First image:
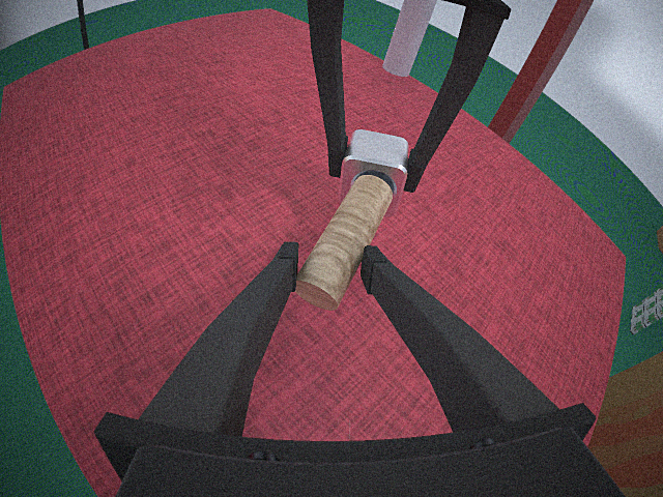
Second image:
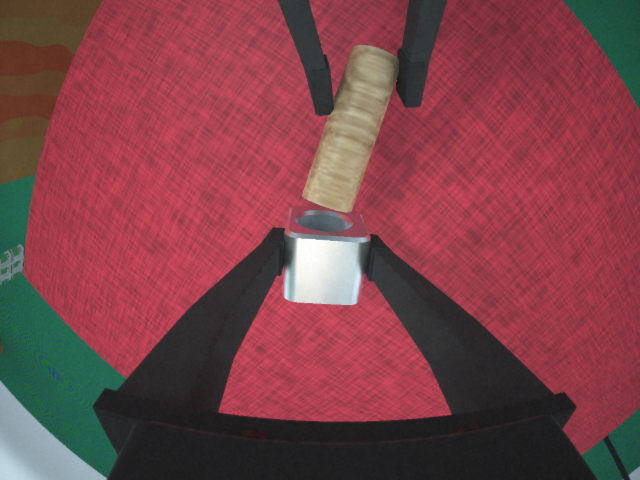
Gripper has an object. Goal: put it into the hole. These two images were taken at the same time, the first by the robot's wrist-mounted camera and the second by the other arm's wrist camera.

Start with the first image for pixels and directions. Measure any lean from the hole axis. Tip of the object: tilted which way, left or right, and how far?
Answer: 14° to the right
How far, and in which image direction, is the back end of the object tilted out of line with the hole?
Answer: 14° to the left
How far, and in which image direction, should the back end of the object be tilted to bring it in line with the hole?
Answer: 14° to the right
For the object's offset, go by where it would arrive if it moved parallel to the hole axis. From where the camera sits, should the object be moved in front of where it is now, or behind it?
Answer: behind
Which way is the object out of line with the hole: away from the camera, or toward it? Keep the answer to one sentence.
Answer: It is out of line toward the camera.
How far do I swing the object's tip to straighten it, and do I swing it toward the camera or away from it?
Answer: 8°, away from the camera
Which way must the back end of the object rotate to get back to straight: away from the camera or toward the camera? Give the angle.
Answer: Toward the camera, 8°
